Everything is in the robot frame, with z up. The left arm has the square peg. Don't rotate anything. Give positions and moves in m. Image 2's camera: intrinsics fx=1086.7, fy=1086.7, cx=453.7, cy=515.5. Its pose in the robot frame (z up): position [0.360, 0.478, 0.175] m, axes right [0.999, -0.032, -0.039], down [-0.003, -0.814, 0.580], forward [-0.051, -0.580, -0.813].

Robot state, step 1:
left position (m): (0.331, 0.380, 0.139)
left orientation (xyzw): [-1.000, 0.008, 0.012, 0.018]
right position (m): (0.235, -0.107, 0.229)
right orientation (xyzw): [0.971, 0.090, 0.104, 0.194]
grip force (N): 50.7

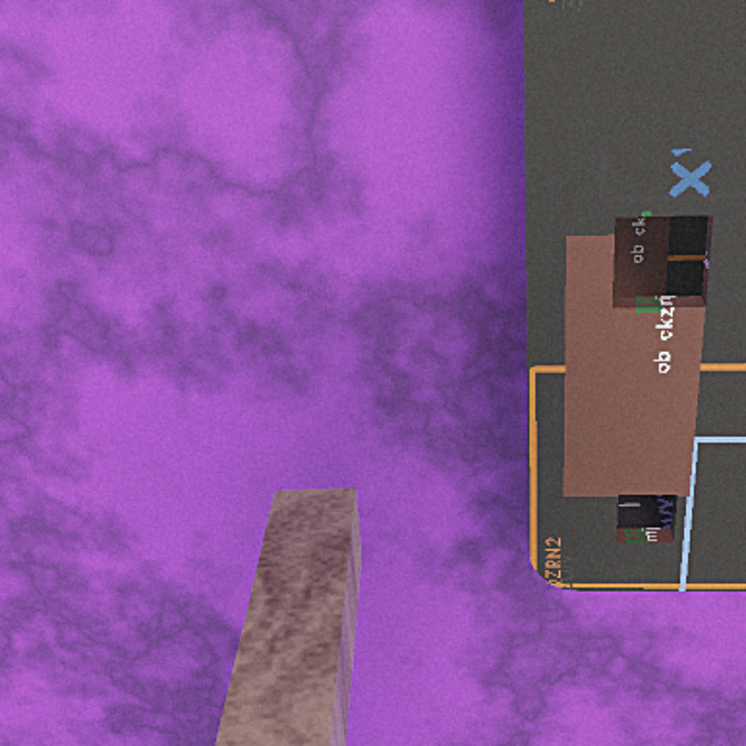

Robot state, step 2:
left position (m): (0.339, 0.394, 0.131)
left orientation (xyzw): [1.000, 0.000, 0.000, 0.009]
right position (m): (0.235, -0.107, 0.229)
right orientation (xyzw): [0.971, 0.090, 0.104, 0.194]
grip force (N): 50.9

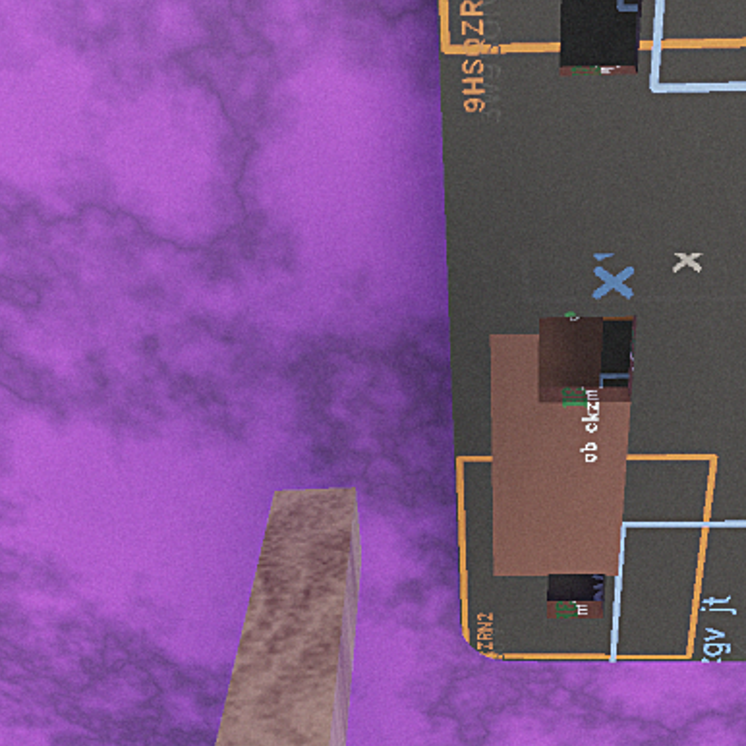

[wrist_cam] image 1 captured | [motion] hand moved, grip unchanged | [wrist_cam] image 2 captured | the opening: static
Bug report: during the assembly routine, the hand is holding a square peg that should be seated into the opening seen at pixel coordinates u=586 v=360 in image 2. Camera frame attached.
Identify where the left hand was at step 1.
(0.331, 0.380, 0.139)

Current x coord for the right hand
0.235

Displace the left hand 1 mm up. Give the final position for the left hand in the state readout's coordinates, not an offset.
(0.339, 0.394, 0.132)

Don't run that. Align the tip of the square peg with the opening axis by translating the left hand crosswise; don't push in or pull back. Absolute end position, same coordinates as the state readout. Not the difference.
(0.376, 0.419, 0.131)
